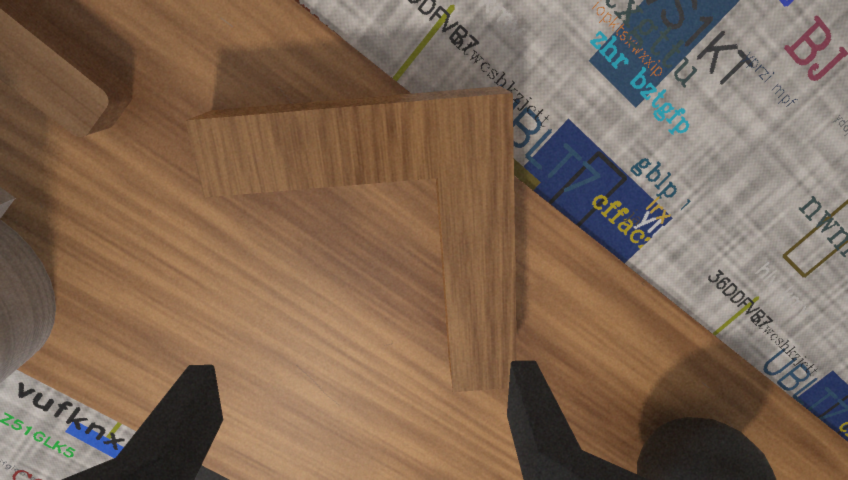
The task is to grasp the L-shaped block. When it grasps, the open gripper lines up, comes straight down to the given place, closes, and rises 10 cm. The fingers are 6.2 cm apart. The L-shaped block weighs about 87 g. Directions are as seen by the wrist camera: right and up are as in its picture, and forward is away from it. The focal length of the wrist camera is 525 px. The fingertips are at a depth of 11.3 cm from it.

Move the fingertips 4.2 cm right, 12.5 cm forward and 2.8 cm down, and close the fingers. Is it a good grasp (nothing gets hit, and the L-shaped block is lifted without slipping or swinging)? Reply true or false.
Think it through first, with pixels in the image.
Open fingertips: (419, 373) and (555, 372)
Their height above the table: 1.1 cm
Way in: clear.
The fingers overlap it by 1.5 cm from their tips.
Width at the pads: 2.7 cm
Once gripped, the pads press on it head-on.
Weight: about 87 g
Center of mass: (414, 206), 8.2 cm horizontally from the middle of where it's gripped
The pads can hold that.
Answer: true
